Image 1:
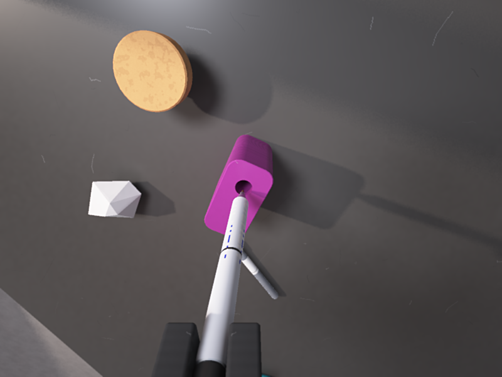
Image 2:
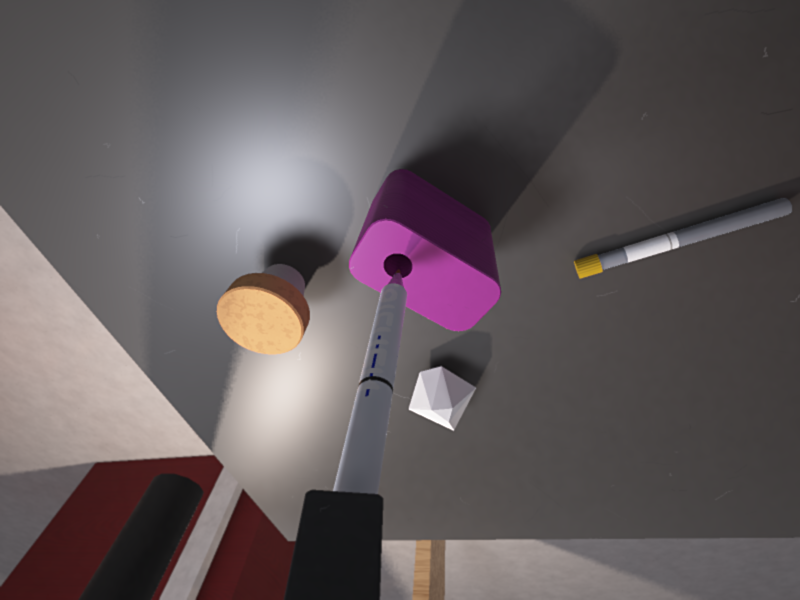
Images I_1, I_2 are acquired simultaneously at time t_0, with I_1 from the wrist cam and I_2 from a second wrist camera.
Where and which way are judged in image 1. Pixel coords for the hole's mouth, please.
(243, 187)

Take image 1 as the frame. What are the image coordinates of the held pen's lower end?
(243, 190)

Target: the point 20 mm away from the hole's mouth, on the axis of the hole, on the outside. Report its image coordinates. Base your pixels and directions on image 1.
(240, 203)

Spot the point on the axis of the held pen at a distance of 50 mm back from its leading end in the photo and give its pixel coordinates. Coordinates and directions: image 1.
(234, 238)

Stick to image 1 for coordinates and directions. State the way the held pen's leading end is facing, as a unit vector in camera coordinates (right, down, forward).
[0.06, -0.47, 0.88]

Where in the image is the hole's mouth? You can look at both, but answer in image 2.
(397, 266)

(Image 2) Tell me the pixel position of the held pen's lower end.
(398, 270)

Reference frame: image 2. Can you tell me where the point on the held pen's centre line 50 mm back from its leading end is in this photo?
(381, 359)

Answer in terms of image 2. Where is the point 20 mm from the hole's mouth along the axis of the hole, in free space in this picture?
(392, 294)

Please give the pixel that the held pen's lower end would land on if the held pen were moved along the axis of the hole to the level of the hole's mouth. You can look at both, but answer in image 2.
(399, 266)

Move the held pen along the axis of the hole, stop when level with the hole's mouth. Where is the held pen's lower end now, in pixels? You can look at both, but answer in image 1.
(243, 188)

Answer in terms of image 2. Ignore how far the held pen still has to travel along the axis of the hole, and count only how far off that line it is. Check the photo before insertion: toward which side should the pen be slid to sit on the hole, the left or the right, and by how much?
The left, 1 mm

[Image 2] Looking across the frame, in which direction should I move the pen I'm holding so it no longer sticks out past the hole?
To the left.

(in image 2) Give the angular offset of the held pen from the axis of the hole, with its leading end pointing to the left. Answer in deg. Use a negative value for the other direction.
0

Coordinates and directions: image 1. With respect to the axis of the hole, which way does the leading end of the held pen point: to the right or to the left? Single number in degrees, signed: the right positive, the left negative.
0

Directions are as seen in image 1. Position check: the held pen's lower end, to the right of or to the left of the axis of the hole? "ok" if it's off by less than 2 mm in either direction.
ok
